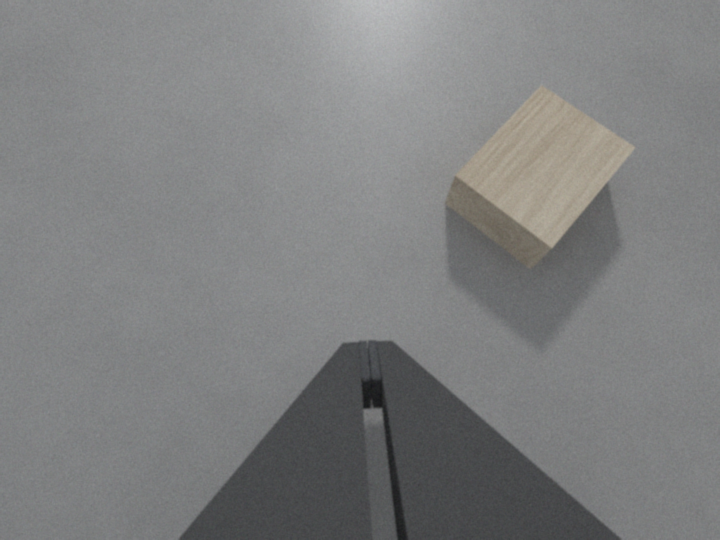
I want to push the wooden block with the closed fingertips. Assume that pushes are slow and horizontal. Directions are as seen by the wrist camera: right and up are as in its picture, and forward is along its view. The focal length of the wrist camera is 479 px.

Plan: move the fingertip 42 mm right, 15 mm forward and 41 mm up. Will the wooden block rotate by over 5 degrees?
No
